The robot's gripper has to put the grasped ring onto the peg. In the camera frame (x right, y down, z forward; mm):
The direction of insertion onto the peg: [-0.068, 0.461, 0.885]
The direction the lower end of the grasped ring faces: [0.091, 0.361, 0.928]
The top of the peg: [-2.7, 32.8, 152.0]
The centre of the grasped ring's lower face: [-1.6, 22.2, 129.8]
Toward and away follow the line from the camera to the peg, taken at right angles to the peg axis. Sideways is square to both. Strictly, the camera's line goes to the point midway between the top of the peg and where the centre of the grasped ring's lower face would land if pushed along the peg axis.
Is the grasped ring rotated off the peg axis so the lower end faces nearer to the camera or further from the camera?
Further
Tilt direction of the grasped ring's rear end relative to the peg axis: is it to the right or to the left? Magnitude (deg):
8° left
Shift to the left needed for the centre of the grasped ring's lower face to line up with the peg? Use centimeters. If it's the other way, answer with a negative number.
-0.04
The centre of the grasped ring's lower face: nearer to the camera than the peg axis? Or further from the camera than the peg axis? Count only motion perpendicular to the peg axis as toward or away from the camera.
Nearer
